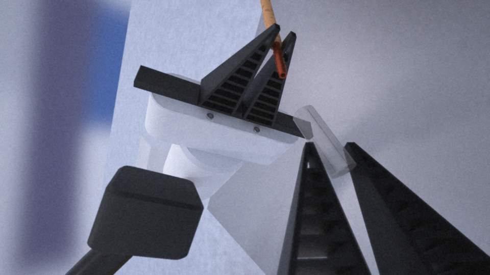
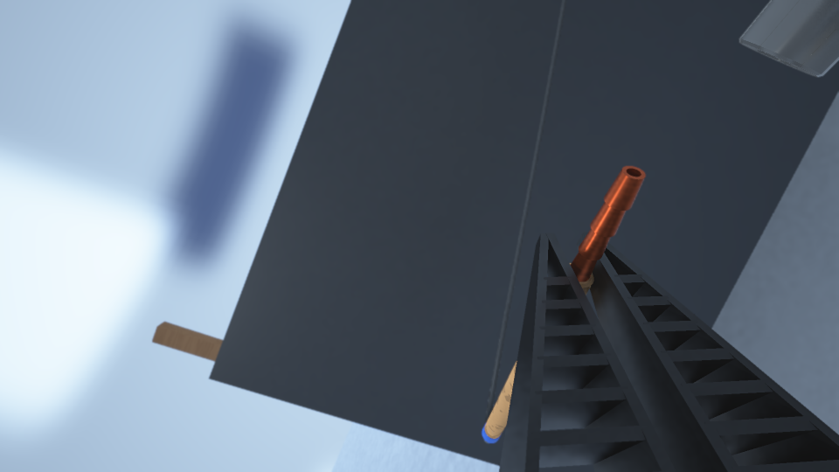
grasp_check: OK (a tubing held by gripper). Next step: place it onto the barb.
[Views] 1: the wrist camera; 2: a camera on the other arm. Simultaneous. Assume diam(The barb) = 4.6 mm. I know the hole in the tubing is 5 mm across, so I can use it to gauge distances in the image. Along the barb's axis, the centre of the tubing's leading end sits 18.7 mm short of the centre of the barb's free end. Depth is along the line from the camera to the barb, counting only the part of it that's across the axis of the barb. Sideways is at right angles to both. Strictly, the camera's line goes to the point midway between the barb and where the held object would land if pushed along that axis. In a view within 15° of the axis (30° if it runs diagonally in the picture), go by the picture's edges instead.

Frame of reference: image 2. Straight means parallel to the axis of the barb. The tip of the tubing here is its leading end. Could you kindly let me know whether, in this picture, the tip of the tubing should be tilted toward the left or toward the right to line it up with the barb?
The tip should be tilted toward the right.
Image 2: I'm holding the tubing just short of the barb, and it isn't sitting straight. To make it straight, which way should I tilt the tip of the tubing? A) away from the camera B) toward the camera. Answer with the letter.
A
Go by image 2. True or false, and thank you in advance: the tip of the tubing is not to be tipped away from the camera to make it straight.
False
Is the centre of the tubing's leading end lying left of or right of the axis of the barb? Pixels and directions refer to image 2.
Right
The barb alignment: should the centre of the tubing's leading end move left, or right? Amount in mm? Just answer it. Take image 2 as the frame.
Left, 7.8 mm
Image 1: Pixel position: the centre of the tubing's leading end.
[303, 113]
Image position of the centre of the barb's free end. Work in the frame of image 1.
[283, 75]
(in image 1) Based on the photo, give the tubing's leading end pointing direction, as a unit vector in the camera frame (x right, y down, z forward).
[-0.35, -0.76, 0.54]
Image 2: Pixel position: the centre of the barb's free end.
[633, 172]
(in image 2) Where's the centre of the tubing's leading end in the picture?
[777, 59]
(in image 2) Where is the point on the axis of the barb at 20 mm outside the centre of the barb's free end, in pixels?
[706, 38]
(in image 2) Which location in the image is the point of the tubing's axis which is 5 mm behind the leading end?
[816, 14]
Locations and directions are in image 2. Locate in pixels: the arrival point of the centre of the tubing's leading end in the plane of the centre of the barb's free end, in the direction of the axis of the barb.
[691, 181]
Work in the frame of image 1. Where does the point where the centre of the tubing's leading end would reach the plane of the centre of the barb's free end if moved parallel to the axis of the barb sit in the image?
[295, 85]
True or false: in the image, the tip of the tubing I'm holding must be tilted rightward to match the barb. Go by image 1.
True
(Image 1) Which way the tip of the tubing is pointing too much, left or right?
It points too much to the left.
